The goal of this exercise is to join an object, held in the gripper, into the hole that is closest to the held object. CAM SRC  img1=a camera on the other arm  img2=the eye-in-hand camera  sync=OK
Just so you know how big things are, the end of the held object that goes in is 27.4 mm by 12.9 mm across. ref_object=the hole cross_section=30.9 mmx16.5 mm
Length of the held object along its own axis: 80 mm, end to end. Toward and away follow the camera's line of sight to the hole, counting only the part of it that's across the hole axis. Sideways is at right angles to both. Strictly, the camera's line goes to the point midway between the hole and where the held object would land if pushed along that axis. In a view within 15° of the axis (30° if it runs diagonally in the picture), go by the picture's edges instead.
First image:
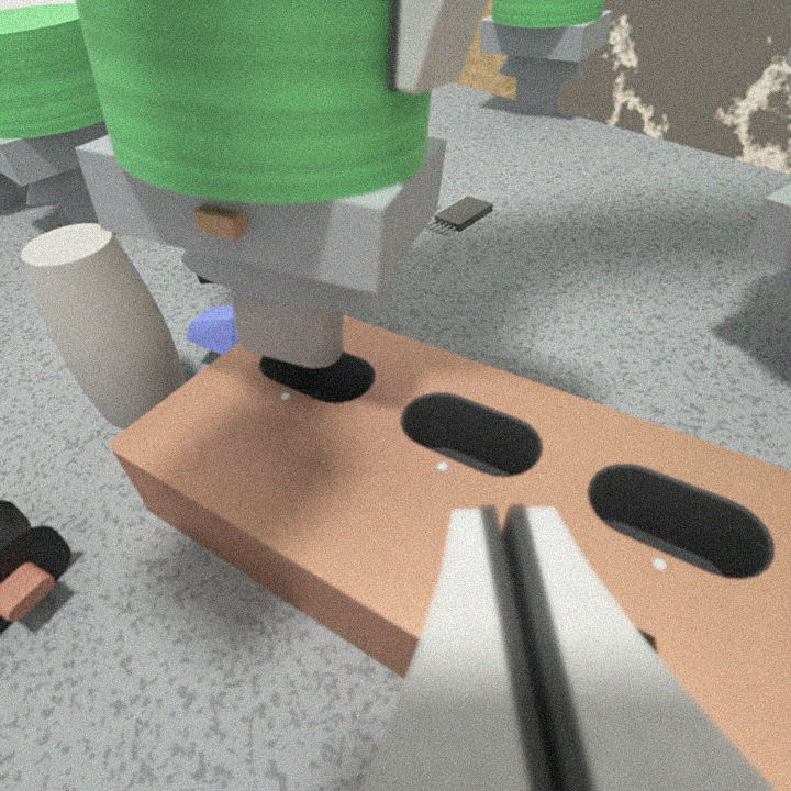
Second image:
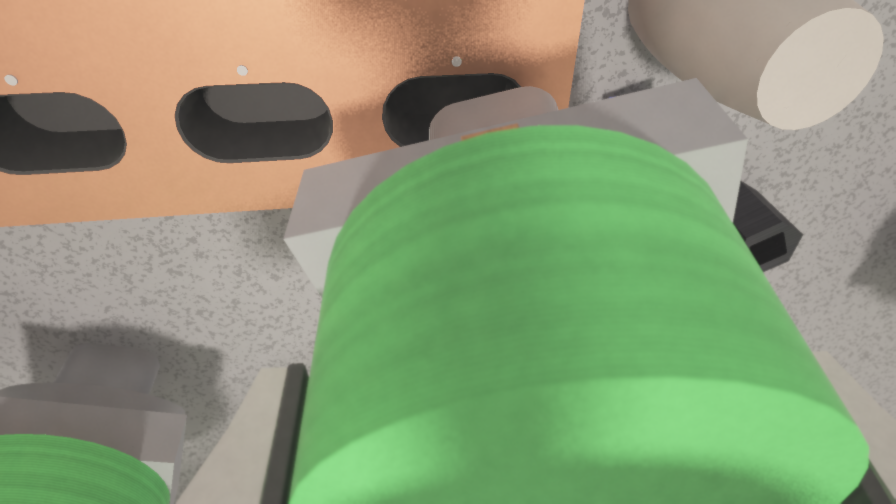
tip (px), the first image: (290,345)
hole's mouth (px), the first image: (316,368)
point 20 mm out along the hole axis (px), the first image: (302,301)
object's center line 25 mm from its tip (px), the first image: (283,253)
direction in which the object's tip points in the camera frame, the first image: [-0.06, 0.76, 0.65]
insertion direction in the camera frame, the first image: [0.06, 0.72, 0.69]
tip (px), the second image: (492,120)
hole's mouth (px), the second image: (455,114)
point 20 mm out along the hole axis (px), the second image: (469,159)
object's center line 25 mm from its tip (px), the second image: (505,195)
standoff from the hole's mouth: 5 mm
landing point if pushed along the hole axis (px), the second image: (488,111)
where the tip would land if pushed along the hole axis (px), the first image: (293,360)

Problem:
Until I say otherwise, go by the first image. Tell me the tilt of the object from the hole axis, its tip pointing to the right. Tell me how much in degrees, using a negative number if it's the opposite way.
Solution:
-8

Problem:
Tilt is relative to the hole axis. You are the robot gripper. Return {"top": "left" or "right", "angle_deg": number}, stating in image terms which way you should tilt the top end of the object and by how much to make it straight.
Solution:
{"top": "left", "angle_deg": 8}

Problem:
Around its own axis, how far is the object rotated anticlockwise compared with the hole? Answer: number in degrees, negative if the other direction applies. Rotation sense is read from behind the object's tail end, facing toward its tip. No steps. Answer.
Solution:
+14

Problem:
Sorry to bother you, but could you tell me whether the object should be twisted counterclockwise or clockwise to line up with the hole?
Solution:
Clockwise

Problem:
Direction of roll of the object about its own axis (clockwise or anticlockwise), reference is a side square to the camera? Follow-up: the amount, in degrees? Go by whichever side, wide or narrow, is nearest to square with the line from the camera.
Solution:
29° clockwise

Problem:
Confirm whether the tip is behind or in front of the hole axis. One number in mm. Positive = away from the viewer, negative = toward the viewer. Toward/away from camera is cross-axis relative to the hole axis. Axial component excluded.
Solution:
+5

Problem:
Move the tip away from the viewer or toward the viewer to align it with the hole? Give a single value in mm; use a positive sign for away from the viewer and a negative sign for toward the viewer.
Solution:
-5

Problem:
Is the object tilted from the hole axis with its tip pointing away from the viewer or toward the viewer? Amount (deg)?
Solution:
1° toward

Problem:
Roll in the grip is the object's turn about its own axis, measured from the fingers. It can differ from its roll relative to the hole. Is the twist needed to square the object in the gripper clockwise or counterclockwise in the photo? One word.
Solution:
clockwise

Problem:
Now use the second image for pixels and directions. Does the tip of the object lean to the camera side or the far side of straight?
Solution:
It leans to the camera side, by 4°.

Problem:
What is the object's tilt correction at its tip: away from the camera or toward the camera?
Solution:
The tip needs 4° away from the camera.

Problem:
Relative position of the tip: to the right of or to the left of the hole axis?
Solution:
right

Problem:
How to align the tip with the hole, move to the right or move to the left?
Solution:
left
